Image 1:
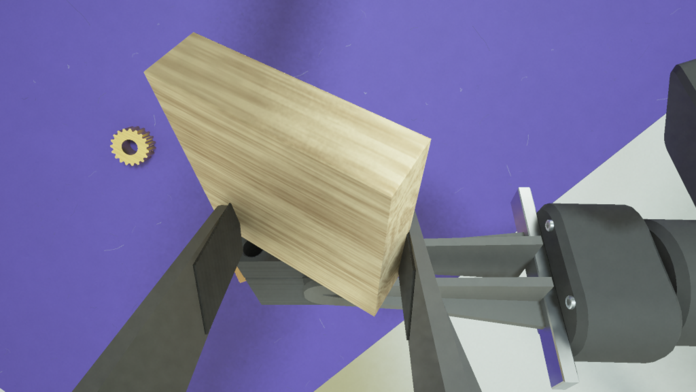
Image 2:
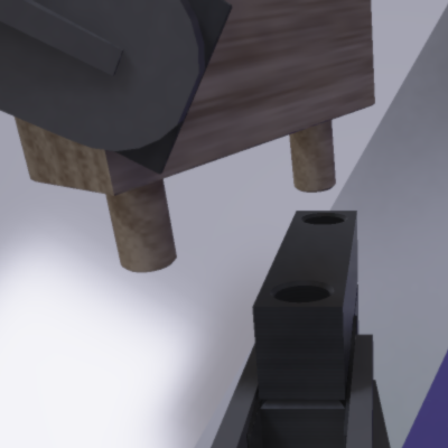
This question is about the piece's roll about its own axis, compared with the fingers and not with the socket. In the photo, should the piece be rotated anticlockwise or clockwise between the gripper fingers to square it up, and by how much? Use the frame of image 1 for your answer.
It should be rotated 30° anticlockwise between the fingers.

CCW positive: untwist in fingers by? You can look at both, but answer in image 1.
+30°

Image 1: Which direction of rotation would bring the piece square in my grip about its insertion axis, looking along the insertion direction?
Counterclockwise

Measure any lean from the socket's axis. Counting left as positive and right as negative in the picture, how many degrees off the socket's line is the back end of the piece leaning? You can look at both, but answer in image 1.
-3°

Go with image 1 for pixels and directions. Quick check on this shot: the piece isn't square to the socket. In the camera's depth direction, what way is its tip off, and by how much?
Away from the camera, 3°

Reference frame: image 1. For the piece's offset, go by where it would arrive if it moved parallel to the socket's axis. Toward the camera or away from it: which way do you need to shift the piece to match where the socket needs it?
Away

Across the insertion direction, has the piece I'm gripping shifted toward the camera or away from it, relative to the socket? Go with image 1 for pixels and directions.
It has shifted toward the camera.

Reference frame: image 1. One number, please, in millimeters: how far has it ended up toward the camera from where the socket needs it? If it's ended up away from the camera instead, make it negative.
+12.1 mm

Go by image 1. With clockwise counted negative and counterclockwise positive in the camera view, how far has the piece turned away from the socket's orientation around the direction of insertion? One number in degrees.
-30°

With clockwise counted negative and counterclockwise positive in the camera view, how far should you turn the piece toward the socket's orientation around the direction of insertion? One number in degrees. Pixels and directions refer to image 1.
+30°
